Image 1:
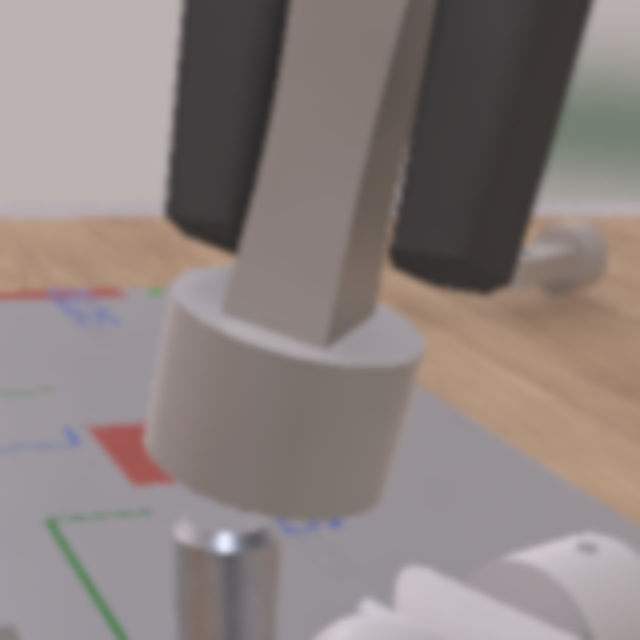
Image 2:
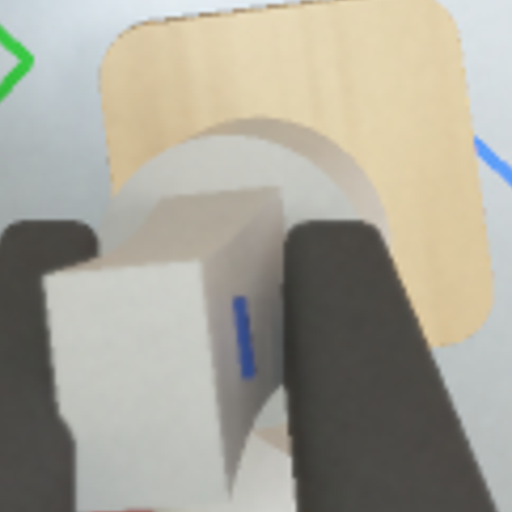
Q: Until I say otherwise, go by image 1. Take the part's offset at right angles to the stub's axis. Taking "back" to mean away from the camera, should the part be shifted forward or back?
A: back
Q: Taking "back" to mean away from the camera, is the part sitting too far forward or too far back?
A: too far forward
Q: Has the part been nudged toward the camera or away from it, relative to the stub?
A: Toward it
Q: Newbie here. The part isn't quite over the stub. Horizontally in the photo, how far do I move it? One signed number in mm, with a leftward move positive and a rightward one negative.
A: +3 mm
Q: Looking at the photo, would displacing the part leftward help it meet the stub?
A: Yes
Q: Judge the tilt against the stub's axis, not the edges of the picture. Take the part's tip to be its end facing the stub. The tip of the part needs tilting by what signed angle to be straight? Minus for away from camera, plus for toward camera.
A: +5°
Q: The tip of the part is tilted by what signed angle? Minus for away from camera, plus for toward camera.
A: -5°
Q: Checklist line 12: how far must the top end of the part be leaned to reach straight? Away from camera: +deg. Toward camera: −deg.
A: 5°
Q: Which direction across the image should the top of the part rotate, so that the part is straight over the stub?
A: Left
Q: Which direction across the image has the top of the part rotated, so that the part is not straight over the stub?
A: Right
